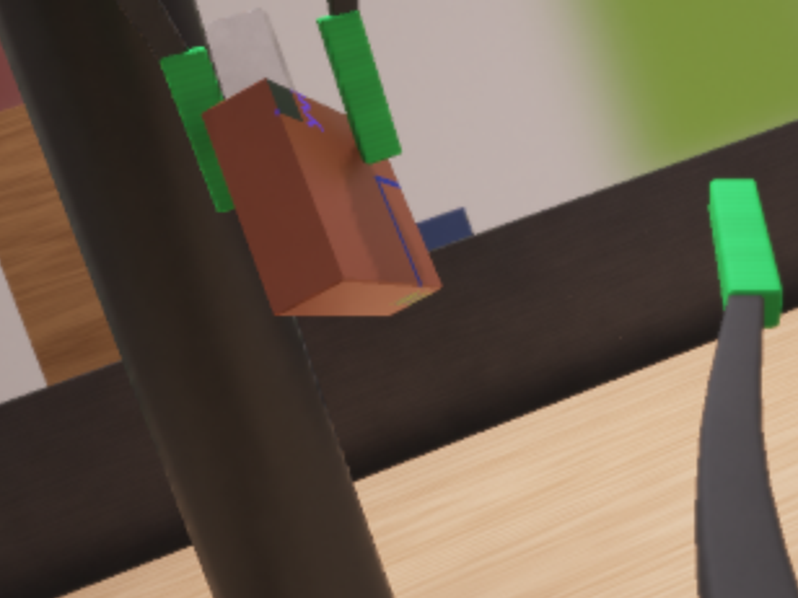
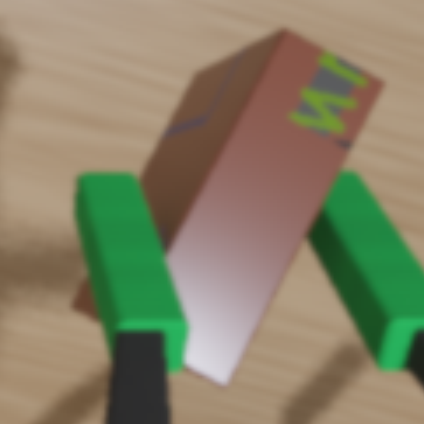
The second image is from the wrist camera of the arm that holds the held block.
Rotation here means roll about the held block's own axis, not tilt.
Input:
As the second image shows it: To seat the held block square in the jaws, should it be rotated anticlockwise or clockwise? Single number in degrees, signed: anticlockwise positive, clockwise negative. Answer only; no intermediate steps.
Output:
29

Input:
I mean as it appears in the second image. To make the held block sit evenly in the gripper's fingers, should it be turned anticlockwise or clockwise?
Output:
Anticlockwise
